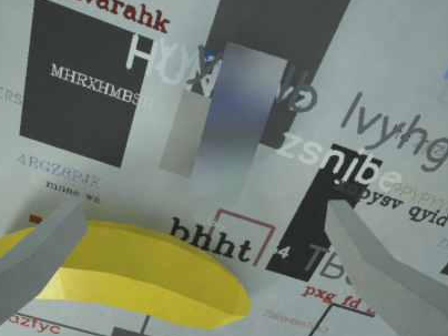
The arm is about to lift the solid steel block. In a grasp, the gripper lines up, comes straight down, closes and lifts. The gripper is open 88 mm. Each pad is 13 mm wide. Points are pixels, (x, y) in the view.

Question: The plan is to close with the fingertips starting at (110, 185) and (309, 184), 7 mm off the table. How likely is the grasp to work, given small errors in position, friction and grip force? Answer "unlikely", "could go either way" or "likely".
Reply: could go either way
